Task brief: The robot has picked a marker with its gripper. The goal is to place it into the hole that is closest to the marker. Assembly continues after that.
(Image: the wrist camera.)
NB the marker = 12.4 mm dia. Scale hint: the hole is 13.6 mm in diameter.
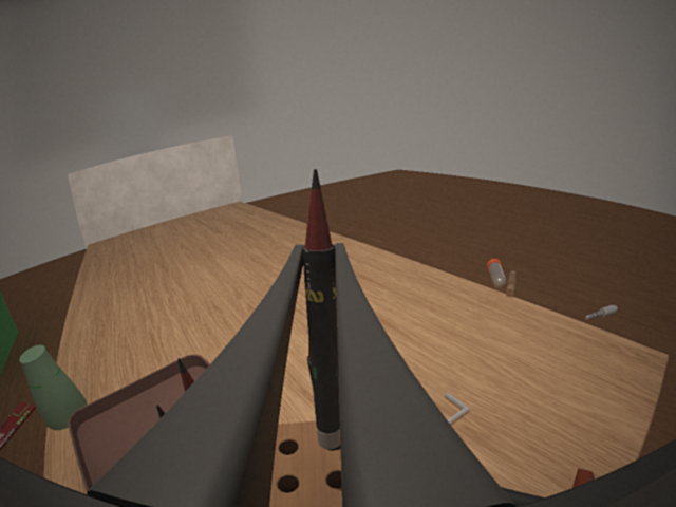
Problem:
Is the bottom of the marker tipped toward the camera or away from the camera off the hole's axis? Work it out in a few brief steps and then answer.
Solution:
If it were straight, the marker would be seen about 38° from end-on
It's seen about 41° from end-on
Its top leans 41 - 38 = 3° away from the camera, so its bottom points toward the camera
Answer: toward

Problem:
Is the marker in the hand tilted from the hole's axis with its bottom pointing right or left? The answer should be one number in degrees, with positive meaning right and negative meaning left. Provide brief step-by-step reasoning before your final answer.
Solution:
Bottom at (329, 441)
50 mm back along its center line: (324, 368)
If it were straight, that would be at (316, 372)
The difference has a component of 9.1 px right
At about 2.28 px/mm, that's 9.1 / 2.28 = 4.0 mm
Its top leans asin(4.0 / 50) = 5° that way, so its bottom points left
Answer: -5

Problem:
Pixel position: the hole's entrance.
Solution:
(337, 478)

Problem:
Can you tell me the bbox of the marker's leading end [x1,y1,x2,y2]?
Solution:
[319, 434, 339, 449]

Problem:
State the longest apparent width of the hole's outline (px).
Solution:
23 px

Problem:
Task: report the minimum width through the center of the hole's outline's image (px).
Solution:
18 px

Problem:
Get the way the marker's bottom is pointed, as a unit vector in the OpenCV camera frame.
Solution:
[0.03, 0.95, 0.30]

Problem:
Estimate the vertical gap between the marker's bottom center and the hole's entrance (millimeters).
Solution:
39.8 mm

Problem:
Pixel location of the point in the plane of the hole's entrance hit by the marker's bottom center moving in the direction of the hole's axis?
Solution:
(337, 479)
